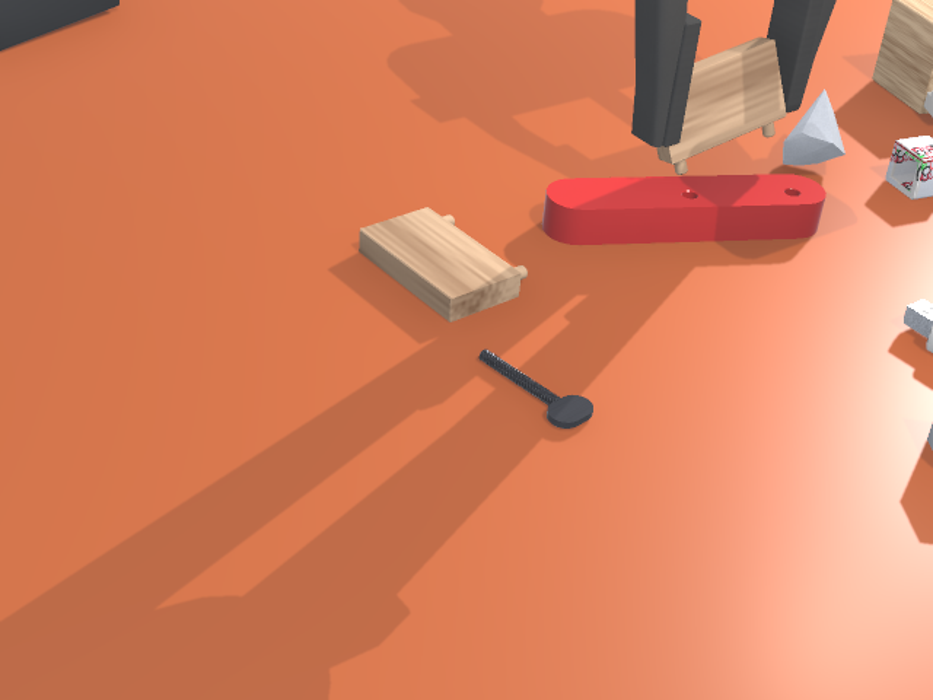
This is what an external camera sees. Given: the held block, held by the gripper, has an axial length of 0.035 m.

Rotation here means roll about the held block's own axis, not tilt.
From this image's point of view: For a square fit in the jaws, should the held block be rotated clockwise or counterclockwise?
Counterclockwise

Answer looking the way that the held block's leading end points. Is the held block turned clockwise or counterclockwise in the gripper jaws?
Clockwise

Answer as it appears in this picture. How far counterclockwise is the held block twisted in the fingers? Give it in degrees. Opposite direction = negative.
-11

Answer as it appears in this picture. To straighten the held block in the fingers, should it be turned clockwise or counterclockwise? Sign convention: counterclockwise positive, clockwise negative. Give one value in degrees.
11
